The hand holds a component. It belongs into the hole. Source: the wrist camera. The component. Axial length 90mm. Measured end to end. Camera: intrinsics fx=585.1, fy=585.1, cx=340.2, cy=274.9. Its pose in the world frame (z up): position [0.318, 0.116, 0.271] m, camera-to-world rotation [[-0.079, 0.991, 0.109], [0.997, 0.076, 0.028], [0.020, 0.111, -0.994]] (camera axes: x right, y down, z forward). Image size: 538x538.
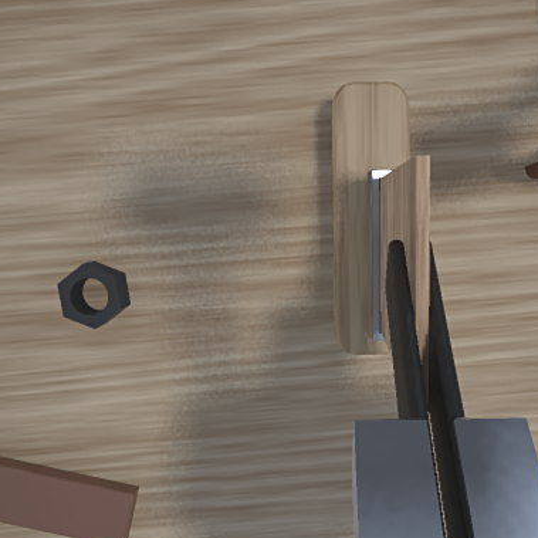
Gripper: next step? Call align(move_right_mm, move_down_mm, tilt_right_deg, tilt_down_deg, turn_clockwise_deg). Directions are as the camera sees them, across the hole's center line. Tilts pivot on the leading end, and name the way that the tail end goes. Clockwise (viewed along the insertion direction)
align(0.1, 0.3, 0, 0, 0)

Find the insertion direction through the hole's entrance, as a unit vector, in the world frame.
[0.00, 0.00, -1.00]

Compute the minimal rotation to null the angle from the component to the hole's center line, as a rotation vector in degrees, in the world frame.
[0, 0, 0]

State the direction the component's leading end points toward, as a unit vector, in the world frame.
[0.00, 0.00, -1.00]

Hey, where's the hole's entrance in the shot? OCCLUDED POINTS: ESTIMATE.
(385, 256)

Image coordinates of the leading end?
(384, 255)

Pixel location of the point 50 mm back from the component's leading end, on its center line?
(400, 269)

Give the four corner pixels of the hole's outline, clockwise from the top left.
(379, 177), (390, 177), (390, 333), (379, 333)

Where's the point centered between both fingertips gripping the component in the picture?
(407, 265)

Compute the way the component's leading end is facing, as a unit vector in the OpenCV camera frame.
[-0.02, -0.11, 0.99]

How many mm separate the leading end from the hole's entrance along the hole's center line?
Can't tell exactly when looking along the axis: about 0 to 7 mm. A look from the side would settle it.

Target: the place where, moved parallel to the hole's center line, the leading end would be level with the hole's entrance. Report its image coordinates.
(384, 255)
